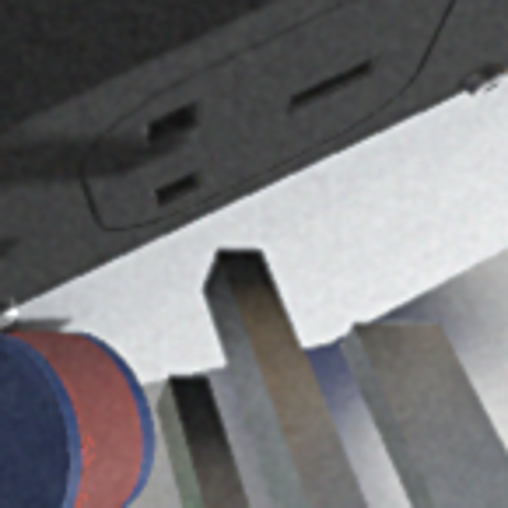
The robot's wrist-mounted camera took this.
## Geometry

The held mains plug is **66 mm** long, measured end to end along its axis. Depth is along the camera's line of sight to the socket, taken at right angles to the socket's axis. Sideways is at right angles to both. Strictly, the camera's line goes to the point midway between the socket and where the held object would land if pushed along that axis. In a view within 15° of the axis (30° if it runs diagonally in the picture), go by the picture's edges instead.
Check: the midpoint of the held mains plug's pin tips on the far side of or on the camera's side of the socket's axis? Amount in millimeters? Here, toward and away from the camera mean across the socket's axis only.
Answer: 8.2 mm to the far side

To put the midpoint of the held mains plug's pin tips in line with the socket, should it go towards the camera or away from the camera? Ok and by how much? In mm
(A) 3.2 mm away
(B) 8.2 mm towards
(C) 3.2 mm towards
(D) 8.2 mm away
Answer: B

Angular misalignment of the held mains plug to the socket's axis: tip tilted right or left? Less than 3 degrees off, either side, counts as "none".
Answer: right

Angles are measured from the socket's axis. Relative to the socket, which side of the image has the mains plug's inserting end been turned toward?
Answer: Right

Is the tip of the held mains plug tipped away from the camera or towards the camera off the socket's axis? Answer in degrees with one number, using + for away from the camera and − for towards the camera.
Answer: 19

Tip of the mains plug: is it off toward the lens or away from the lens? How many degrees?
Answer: Away from the lens, 19°

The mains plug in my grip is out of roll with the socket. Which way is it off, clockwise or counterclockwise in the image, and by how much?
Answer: Clockwise, by 20°.

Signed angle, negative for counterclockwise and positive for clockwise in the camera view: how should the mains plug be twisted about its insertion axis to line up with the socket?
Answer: -20°

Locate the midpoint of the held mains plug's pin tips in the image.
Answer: (305, 328)

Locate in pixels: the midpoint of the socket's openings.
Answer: (264, 117)

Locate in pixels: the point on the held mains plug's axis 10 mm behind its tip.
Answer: (362, 466)

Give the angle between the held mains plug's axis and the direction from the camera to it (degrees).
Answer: 68

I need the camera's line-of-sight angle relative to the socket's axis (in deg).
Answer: 78

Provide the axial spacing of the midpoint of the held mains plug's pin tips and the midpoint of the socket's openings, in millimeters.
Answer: 14.3

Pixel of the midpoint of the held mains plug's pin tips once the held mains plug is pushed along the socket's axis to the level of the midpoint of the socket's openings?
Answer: (210, 169)
